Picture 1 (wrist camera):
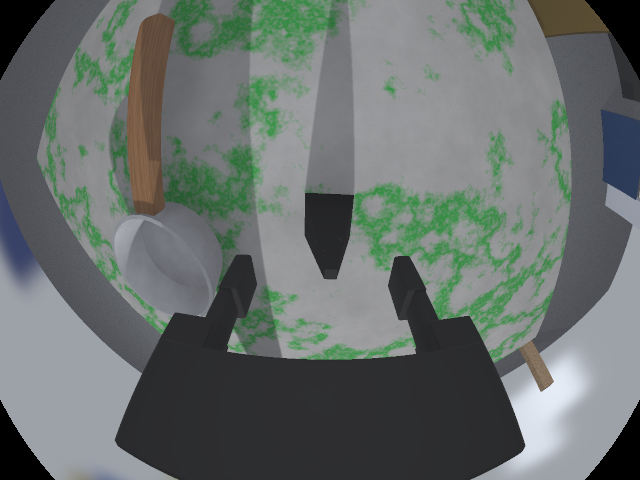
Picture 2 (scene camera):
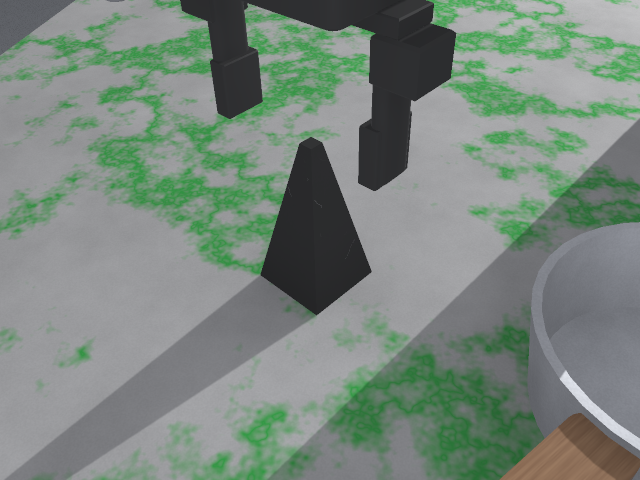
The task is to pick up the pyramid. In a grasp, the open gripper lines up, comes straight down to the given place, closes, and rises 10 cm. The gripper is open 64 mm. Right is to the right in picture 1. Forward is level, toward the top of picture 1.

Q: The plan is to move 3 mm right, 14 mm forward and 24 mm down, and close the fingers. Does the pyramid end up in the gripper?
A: No

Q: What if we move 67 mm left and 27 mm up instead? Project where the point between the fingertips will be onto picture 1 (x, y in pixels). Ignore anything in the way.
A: (166, 304)

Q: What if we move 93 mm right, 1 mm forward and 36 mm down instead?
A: (460, 234)

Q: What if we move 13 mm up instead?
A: (322, 292)

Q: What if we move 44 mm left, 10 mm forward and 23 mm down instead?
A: (242, 230)

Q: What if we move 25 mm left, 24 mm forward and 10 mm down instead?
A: (268, 215)

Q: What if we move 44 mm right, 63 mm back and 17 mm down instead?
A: (383, 325)

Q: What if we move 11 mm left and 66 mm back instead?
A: (305, 348)

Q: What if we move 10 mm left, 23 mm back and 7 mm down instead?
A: (303, 296)
